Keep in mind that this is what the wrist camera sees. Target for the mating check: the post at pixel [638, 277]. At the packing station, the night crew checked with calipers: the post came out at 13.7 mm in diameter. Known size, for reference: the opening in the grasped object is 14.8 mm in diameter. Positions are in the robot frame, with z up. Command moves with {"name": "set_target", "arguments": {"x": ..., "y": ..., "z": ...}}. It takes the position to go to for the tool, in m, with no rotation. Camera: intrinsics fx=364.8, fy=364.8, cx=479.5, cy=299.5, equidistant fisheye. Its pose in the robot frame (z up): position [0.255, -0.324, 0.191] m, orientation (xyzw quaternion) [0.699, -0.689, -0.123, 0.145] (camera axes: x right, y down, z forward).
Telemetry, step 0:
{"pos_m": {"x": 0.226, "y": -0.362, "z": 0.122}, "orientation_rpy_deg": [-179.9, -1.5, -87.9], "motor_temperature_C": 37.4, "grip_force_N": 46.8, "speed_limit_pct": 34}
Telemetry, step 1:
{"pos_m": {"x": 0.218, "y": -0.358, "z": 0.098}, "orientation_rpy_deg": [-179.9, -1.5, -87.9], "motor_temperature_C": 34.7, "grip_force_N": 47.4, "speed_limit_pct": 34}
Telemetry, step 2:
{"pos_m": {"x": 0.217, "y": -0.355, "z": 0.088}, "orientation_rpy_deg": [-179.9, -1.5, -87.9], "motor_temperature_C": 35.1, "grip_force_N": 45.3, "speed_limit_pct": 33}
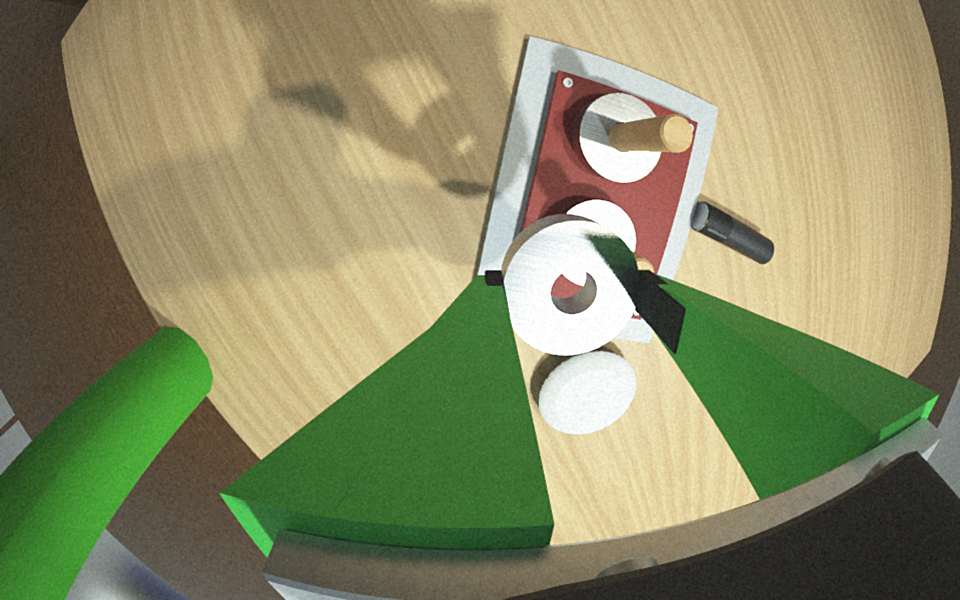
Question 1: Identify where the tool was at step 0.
{"x": 0.226, "y": -0.362, "z": 0.122}

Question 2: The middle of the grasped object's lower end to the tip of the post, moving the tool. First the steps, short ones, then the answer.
Now at {"x": 0.217, "y": -0.355, "z": 0.088}
Move by {"x": 0.000, "y": -0.029, "z": -0.003}
x: 0.217 + 0.000 = 0.217
y: -0.355 - 0.029 = -0.384
z: 0.088 - 0.003 = 0.085
Final answer: {"name": "set_target", "arguments": {"x": 0.217, "y": -0.384, "z": 0.085}}
